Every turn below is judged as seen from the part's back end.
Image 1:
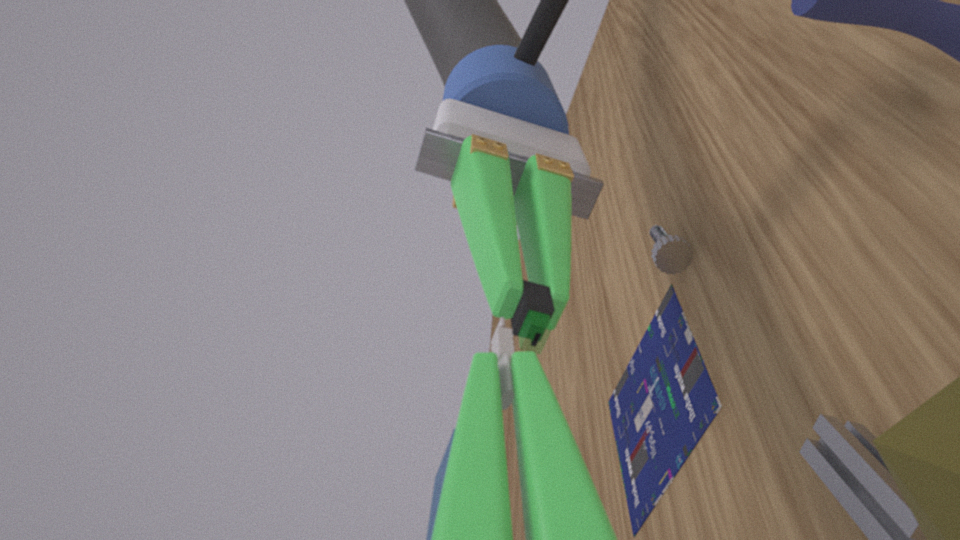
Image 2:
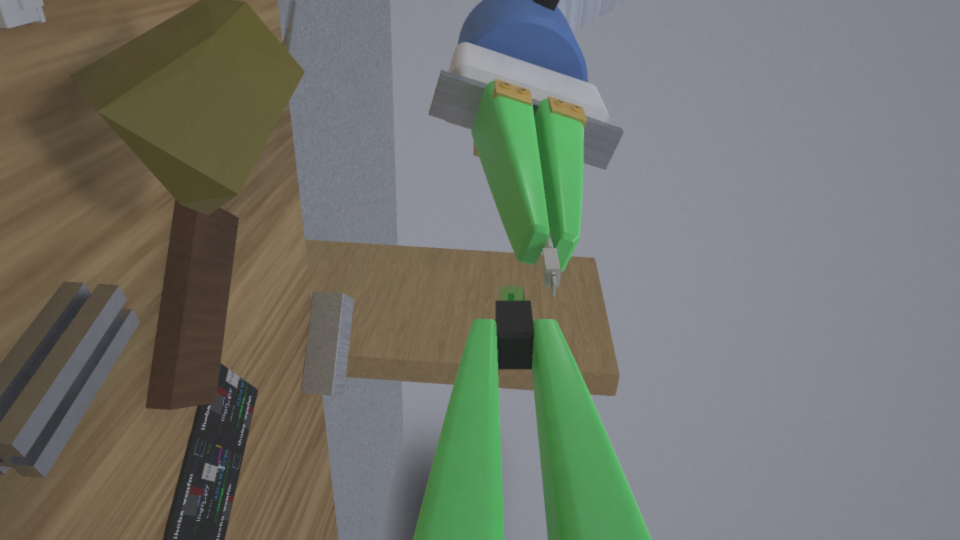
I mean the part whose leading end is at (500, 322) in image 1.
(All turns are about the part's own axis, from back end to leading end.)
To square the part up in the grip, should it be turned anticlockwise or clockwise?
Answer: anticlockwise

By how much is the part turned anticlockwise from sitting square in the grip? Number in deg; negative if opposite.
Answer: -17.5

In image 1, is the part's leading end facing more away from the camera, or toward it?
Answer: away
